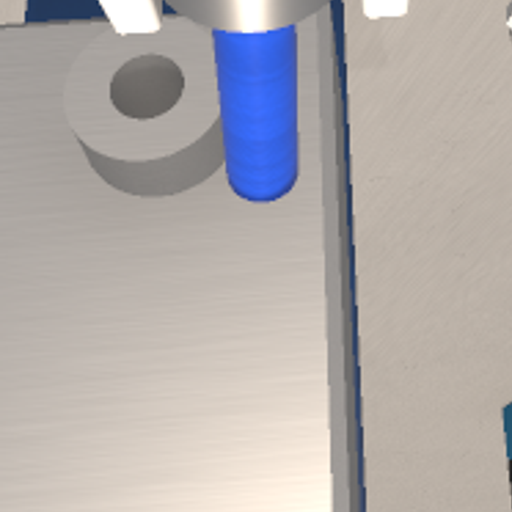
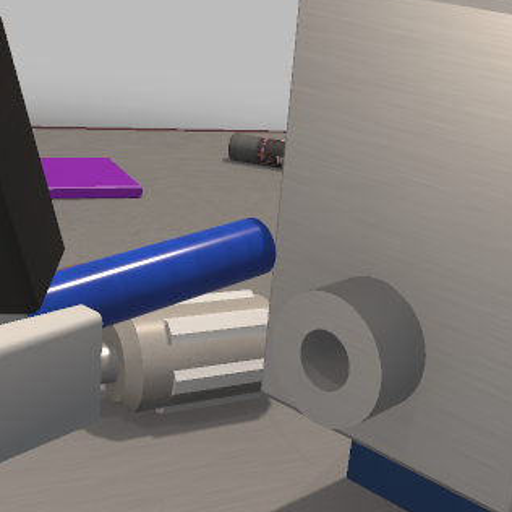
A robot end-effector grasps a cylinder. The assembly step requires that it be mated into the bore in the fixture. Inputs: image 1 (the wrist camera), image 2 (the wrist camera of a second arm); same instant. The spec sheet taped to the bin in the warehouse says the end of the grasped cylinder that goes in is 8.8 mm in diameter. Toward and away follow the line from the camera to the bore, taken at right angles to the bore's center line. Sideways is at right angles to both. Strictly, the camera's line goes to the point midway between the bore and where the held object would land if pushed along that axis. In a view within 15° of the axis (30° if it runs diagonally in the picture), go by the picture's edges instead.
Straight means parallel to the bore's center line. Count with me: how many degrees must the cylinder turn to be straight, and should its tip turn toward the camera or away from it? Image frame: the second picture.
7 degrees, away from the camera.
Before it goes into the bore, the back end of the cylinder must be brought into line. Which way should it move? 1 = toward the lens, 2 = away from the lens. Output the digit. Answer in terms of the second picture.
1
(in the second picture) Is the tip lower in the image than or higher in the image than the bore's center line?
higher
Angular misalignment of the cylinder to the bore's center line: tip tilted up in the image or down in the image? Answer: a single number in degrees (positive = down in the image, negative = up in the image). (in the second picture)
-3
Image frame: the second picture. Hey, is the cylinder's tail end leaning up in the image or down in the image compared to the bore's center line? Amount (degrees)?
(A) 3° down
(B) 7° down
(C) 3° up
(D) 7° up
A
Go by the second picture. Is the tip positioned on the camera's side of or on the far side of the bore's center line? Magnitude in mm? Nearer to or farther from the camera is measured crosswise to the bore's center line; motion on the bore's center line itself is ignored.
far side, 6 mm
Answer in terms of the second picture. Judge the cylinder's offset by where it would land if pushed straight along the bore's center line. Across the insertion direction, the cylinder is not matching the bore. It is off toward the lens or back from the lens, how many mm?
Back from the lens, 6 mm.
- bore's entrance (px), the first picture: (146, 86)
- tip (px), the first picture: (262, 171)
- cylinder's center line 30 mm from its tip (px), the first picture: (254, 22)
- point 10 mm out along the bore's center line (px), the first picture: (131, 46)
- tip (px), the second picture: (256, 245)
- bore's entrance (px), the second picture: (324, 360)
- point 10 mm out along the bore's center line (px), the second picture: (277, 379)
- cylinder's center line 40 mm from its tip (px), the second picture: (2, 323)
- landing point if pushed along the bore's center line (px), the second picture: (259, 245)
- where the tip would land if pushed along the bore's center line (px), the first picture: (263, 173)
